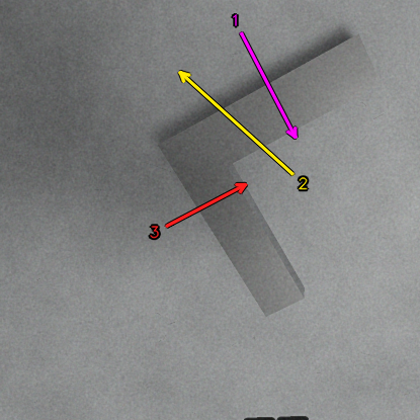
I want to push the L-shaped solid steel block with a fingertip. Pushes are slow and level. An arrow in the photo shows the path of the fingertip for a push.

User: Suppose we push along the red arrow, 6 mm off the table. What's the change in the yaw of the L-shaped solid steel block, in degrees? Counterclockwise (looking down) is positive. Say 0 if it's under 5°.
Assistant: 0
